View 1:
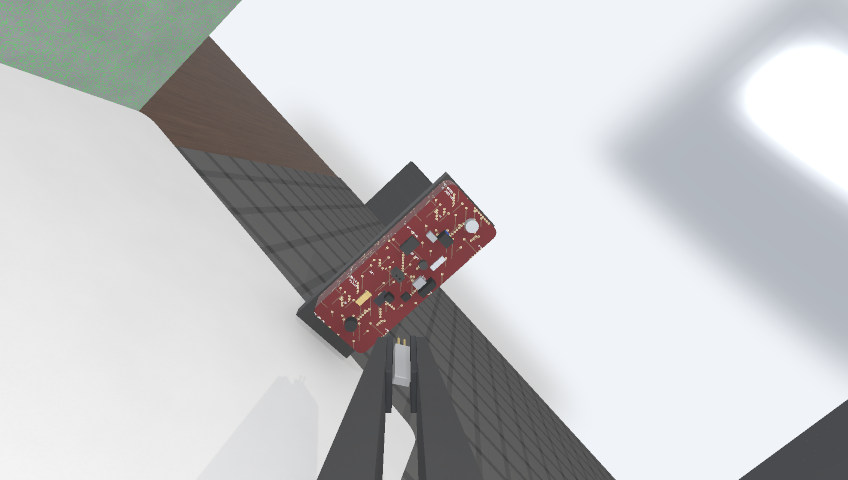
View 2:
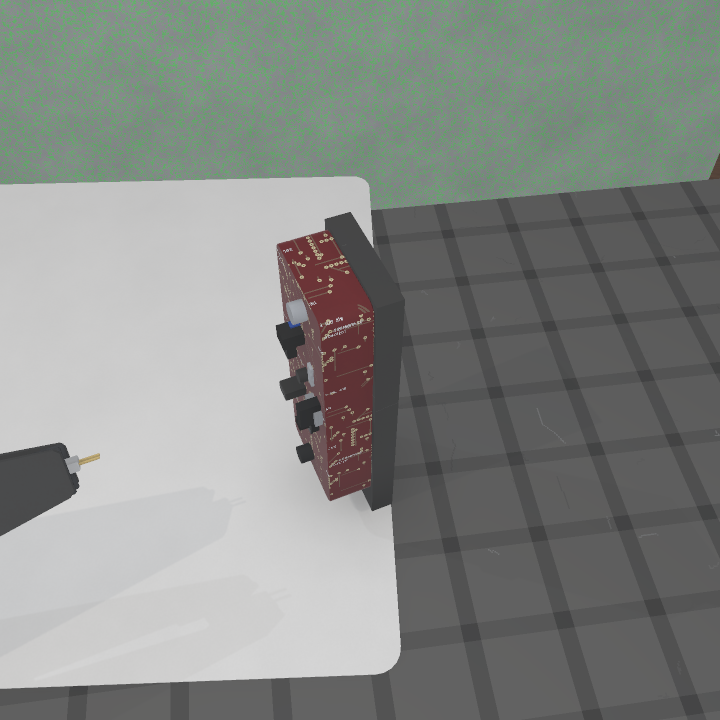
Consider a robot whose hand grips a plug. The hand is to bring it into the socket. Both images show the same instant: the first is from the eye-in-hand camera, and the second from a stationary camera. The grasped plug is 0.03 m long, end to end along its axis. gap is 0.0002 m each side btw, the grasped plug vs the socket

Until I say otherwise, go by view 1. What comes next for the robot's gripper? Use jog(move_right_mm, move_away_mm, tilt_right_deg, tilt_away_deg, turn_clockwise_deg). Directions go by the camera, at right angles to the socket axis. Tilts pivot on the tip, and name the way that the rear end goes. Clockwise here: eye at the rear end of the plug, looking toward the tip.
jog(1.1, -1.5, 2, 0, 31)

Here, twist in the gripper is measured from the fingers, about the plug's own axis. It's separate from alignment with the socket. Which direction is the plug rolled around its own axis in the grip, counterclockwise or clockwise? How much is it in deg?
Unclear from this view: somewhere between 40.0 degrees clockwise and 2.0 degrees clockwise. I'd look again from closer, or from another side.
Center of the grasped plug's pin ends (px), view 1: (401, 339)
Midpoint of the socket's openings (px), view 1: (398, 277)
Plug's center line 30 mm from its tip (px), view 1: (401, 381)
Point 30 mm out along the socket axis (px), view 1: (400, 298)
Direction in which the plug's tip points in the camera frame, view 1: [-0.05, -0.28, 0.96]
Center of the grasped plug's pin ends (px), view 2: (99, 455)
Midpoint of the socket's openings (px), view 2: (282, 391)
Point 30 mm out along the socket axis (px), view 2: (204, 416)
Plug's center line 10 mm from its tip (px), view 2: (71, 465)
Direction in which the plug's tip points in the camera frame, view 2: [0.93, -0.31, 0.20]
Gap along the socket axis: 69.0 mm
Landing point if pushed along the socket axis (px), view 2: (283, 394)
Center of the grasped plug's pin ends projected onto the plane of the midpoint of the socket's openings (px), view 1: (396, 280)

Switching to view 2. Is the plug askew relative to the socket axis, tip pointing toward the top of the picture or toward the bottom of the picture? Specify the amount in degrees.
Up, 0.2 degrees
